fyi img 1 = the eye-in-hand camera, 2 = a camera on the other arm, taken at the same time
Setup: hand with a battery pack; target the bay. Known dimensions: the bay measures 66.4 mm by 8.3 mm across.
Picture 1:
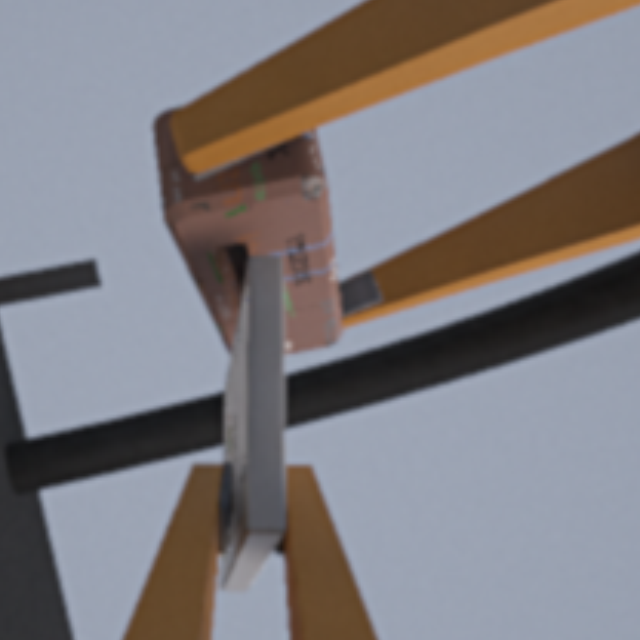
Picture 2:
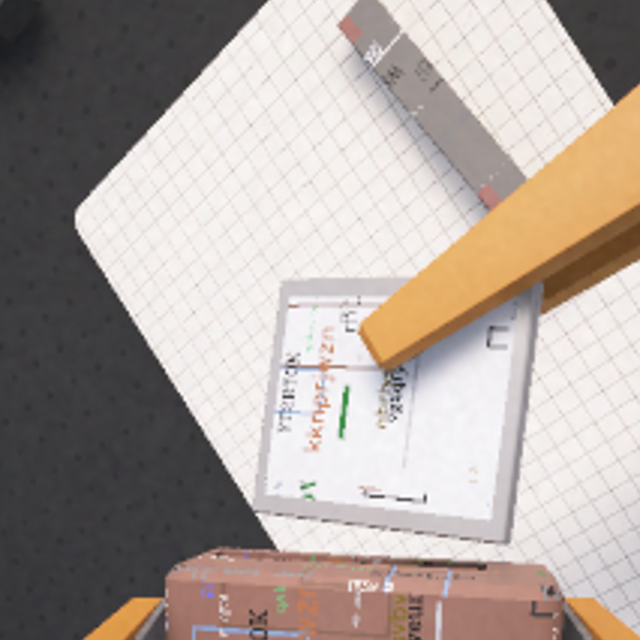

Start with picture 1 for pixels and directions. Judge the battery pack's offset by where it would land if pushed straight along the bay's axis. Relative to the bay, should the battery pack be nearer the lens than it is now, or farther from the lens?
Farther
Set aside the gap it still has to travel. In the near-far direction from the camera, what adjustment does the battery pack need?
Move it farther from the camera.
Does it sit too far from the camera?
No.
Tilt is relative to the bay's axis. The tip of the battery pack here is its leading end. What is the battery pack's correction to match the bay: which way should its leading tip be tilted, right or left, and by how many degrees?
Left, 8 degrees
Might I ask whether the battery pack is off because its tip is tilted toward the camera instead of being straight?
No
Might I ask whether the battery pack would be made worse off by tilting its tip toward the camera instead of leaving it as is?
No
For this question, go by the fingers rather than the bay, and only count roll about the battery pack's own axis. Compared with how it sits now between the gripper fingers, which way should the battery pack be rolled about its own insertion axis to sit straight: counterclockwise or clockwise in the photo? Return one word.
counterclockwise
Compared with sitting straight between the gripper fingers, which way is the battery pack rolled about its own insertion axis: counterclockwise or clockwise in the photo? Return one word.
clockwise
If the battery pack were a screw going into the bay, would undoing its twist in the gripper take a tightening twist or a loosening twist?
It would take a loosening twist of 6 degrees.
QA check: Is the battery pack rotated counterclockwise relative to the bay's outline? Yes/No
No
